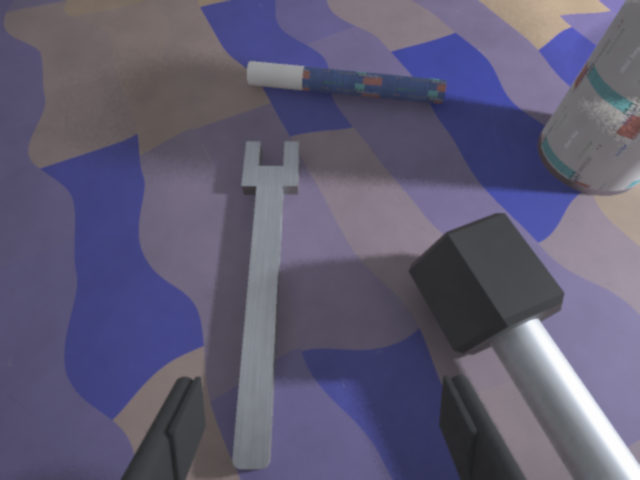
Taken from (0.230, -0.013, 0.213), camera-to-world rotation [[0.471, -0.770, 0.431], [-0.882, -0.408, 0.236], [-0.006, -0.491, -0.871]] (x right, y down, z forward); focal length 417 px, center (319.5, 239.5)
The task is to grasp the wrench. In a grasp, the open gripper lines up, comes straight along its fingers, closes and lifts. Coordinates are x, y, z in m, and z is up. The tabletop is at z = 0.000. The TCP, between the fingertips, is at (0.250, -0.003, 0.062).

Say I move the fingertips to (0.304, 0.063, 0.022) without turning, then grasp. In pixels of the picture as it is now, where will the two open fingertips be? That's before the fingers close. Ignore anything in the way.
(181, 252) and (336, 251)

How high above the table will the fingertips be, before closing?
0.022 m

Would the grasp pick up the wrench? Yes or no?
No

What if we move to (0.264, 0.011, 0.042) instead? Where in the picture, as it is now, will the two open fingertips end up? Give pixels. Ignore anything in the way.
(208, 357) and (407, 356)

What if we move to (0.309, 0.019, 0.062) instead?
(246, 241) and (441, 240)

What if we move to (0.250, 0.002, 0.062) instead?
(193, 394) and (427, 393)

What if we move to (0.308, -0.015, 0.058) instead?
(314, 284) and (515, 283)
